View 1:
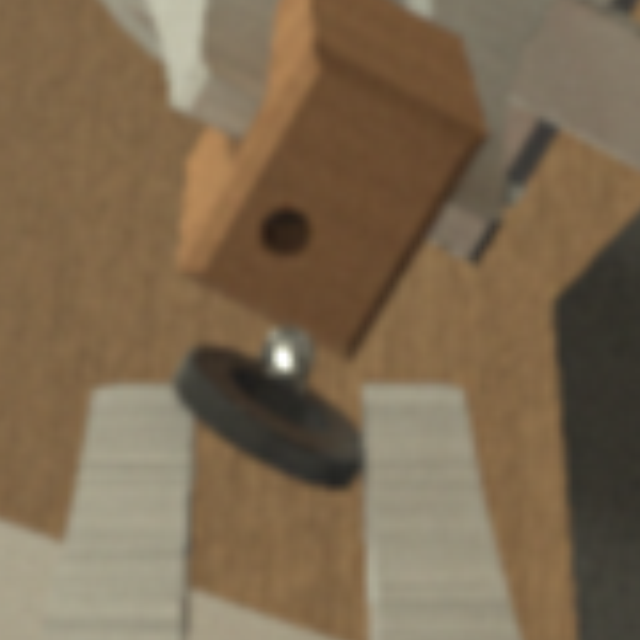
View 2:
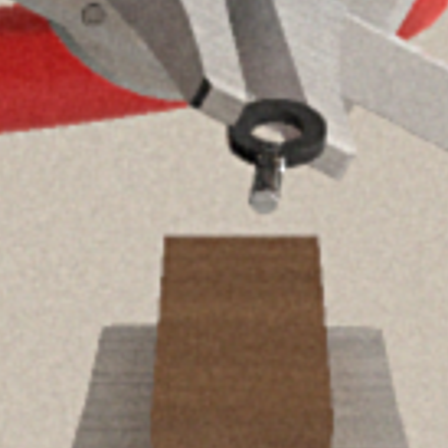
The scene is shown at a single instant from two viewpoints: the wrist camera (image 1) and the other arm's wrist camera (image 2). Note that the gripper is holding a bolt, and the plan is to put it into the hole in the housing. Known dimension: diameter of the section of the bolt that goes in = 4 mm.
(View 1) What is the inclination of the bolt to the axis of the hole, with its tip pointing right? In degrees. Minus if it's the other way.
4.2

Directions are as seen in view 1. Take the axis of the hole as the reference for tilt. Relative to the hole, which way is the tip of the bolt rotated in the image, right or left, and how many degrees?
Right, 4.2 degrees

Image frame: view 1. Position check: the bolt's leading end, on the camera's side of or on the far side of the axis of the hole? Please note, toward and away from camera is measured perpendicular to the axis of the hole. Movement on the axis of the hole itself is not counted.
Camera's side

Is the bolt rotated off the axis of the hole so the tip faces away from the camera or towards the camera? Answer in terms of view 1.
Away
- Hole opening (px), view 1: [287, 234]
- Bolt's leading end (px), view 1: [288, 351]
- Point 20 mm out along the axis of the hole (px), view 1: [288, 322]
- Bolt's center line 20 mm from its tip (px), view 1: [268, 428]
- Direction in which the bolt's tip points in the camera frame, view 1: [0.09, -0.12, 0.99]
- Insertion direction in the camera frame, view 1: [0.01, -0.25, 0.97]
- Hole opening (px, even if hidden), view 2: [260, 340]
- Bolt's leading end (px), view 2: [262, 203]
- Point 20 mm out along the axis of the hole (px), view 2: [258, 244]
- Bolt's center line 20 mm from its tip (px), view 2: [279, 119]
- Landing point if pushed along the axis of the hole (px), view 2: [266, 334]
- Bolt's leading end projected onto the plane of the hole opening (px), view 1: [285, 222]
